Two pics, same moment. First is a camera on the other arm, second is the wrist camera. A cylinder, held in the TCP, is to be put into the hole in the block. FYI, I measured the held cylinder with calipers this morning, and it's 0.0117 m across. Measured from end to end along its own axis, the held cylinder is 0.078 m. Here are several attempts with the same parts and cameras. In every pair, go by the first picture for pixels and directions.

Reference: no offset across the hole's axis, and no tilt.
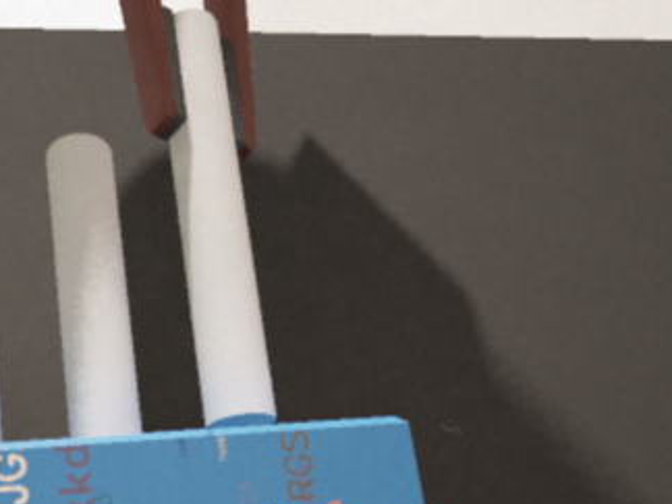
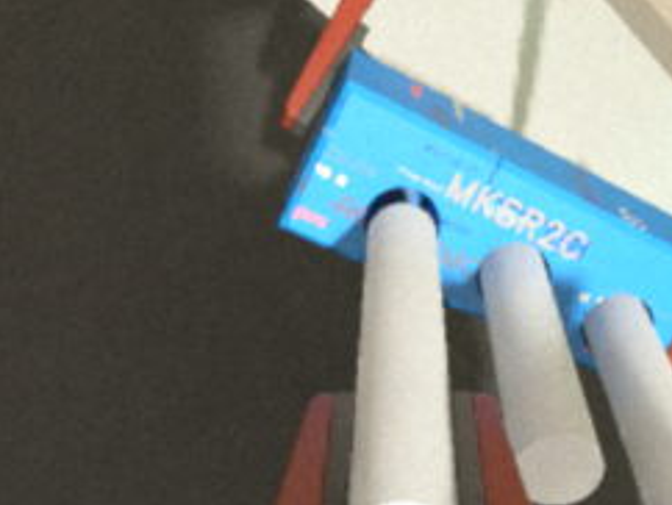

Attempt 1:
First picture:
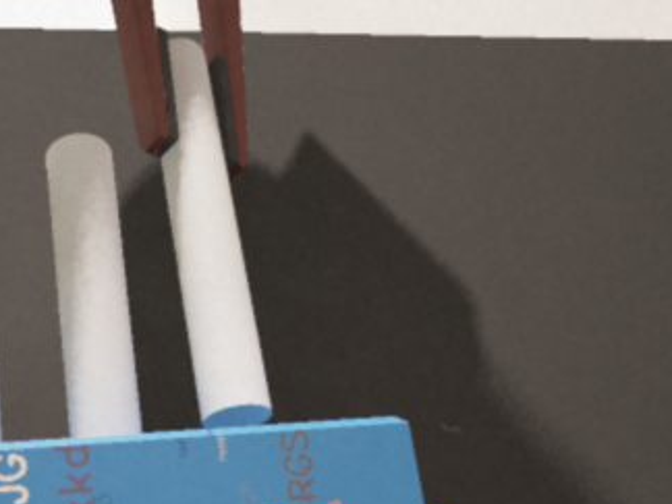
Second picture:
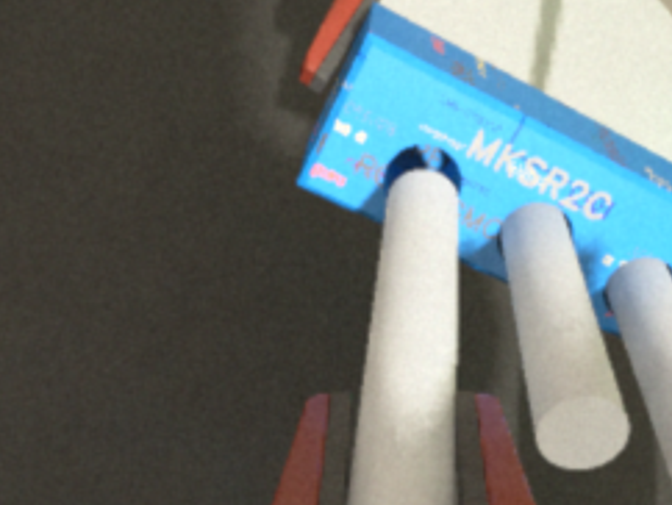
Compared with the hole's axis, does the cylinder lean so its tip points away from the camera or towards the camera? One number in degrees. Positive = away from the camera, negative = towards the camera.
-5.0
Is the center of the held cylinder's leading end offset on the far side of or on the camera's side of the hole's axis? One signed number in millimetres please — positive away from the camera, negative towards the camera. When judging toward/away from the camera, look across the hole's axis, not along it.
0
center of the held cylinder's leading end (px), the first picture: (236, 418)
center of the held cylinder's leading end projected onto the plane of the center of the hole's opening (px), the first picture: (242, 457)
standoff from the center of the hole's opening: 7 mm

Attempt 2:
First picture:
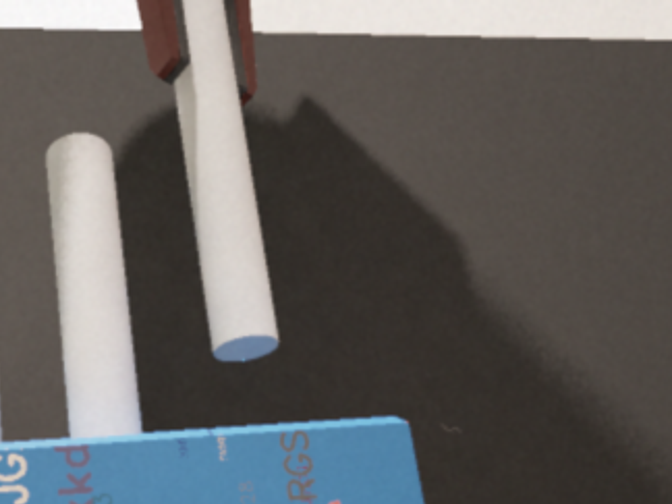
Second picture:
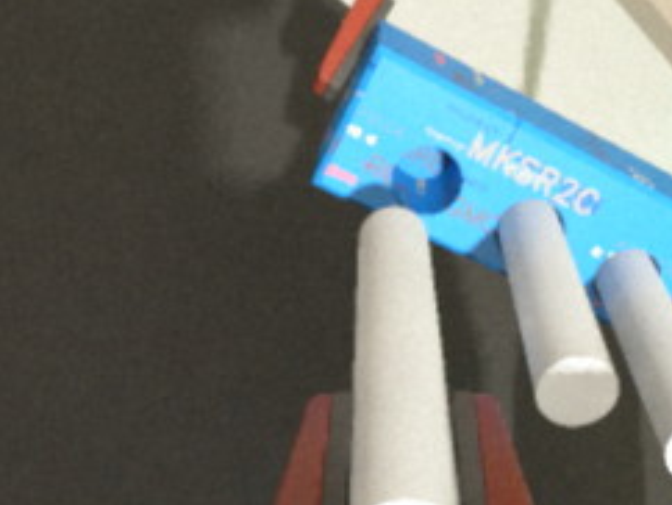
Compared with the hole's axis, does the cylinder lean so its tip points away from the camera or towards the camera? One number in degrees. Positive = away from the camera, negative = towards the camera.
1.3
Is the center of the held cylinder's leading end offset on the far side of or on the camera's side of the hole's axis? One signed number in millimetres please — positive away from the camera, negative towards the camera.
6
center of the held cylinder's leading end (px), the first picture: (245, 348)
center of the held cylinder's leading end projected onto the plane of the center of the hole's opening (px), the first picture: (262, 462)
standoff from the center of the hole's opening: 21 mm

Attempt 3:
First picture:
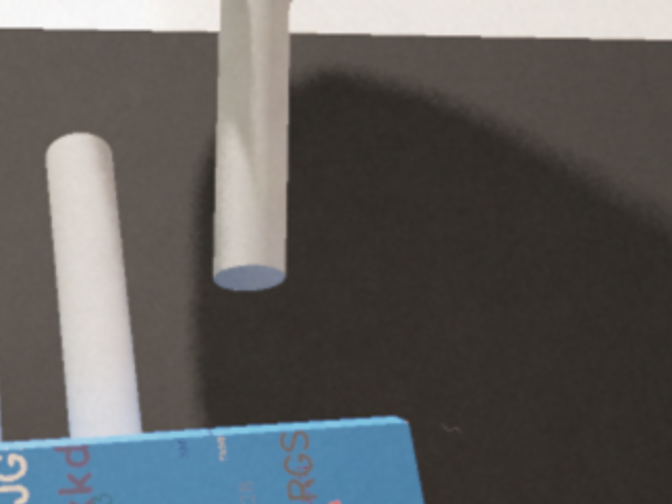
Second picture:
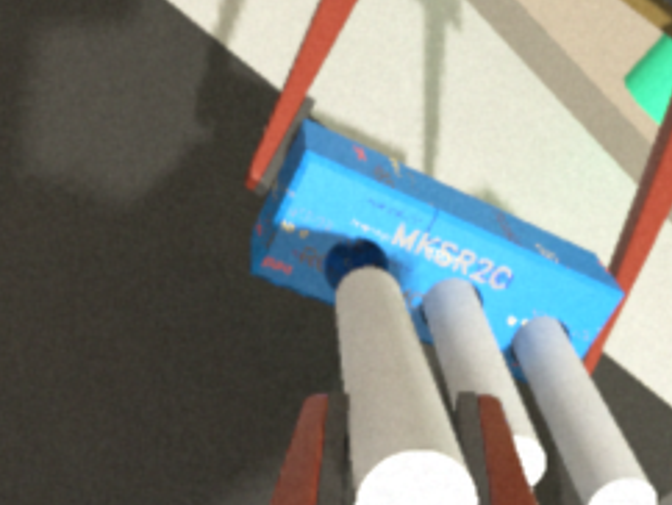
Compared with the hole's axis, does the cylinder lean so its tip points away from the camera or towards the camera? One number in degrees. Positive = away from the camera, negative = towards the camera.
7.3
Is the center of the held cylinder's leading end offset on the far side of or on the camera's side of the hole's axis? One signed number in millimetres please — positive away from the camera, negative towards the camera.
-5
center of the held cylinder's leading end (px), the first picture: (248, 278)
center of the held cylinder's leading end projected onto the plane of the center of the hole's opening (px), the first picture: (273, 444)
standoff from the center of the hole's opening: 29 mm

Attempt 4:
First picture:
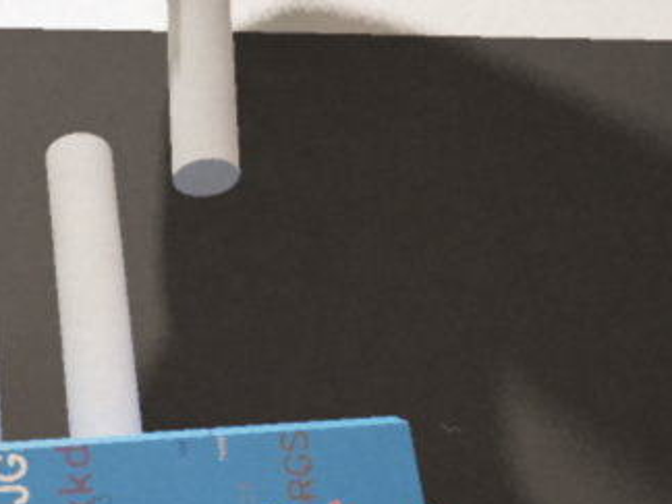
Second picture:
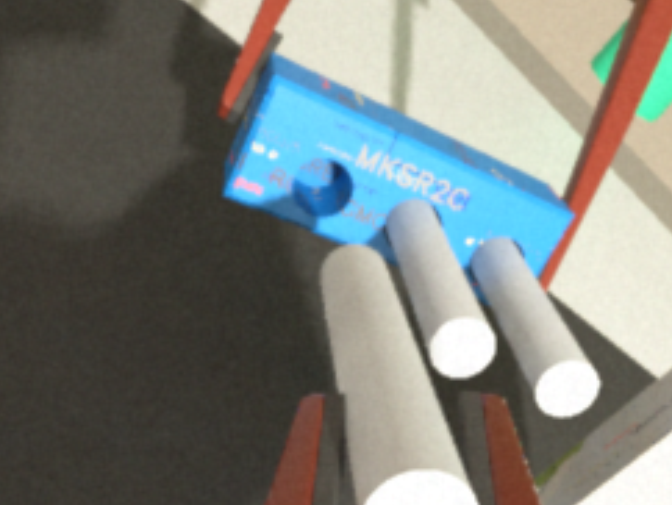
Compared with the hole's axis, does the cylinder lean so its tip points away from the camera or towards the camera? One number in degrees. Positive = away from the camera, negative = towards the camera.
4.3
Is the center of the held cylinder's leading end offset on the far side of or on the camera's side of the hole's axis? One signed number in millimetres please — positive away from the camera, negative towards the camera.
-3
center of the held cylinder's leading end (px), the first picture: (205, 178)
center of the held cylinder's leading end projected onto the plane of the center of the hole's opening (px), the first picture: (244, 452)
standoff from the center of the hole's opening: 51 mm
